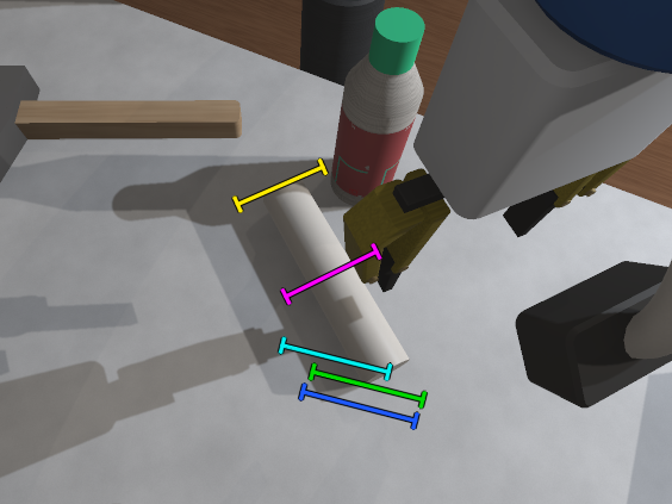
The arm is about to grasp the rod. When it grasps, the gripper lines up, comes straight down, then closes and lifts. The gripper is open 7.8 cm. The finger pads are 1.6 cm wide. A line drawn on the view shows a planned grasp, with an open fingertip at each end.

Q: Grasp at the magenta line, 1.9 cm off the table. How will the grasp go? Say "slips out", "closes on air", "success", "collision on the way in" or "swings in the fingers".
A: success
